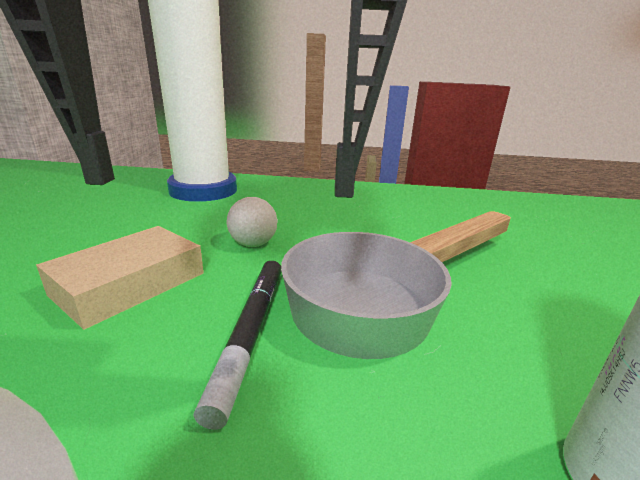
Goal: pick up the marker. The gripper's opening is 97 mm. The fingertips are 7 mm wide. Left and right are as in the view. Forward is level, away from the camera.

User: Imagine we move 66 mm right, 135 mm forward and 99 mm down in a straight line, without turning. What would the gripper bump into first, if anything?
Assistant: The pan
